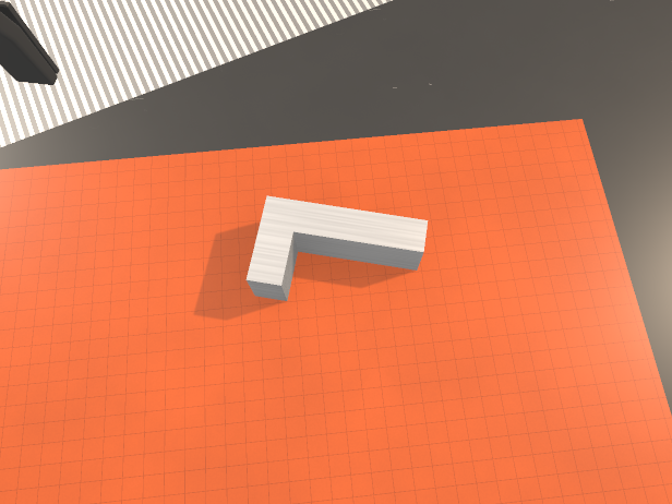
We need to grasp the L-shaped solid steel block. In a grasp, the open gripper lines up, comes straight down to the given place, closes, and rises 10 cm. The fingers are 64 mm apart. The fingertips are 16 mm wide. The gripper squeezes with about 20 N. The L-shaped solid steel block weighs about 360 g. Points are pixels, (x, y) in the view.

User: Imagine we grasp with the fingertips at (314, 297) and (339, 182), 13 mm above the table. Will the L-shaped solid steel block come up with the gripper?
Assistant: Yes.
